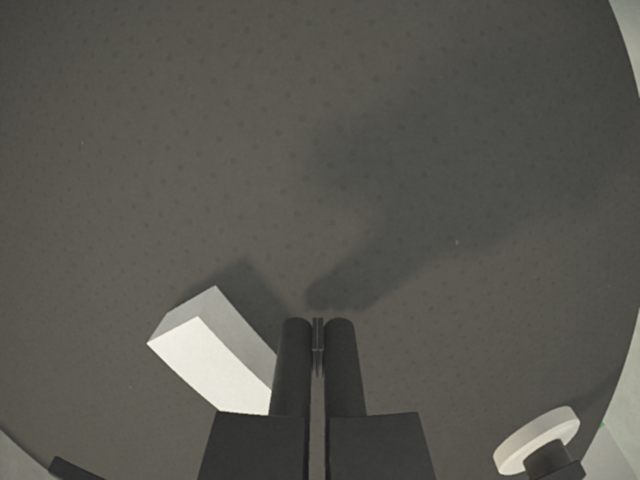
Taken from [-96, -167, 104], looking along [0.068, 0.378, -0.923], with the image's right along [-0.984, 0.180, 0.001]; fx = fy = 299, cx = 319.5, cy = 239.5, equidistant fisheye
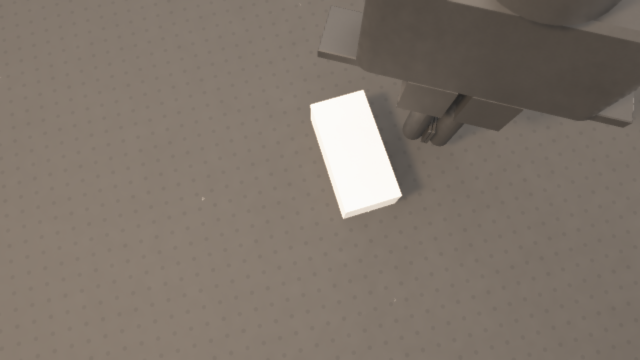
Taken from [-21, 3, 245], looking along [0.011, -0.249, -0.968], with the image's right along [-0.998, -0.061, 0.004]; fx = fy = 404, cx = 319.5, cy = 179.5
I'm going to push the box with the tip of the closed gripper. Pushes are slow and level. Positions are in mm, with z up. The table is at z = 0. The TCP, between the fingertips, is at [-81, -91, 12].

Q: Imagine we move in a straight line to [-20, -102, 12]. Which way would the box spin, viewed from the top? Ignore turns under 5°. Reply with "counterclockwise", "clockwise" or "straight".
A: counterclockwise

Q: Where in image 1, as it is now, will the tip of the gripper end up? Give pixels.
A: [174, 324]

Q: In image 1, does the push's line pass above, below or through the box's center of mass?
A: Above it

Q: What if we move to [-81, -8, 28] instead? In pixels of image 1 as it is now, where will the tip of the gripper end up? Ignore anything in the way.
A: [346, 458]

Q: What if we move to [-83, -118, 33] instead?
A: [306, 306]

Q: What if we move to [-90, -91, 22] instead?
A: [341, 345]

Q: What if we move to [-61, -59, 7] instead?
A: [289, 379]

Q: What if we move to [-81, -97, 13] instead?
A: [315, 321]

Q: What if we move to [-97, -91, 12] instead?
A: [358, 324]
